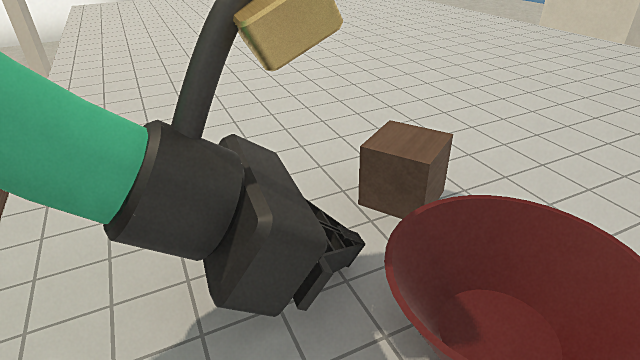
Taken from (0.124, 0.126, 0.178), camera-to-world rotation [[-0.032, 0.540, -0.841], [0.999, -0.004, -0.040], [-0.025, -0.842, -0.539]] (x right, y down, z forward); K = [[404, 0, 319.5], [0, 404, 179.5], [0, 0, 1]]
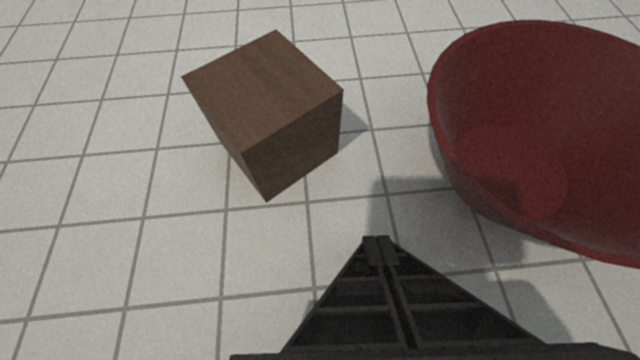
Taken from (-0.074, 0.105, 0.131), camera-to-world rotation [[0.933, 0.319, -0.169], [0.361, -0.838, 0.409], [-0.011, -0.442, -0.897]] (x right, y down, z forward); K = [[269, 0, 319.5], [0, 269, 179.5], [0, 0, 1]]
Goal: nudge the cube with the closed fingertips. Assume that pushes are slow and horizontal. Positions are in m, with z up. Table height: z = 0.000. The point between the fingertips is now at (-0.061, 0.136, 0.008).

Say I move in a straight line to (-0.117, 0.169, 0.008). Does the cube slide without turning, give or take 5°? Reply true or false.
true

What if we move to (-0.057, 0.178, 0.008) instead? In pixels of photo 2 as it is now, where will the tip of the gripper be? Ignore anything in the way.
(405, 175)

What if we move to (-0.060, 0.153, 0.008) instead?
(386, 218)

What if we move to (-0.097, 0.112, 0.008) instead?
(278, 274)

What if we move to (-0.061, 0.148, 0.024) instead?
(389, 217)
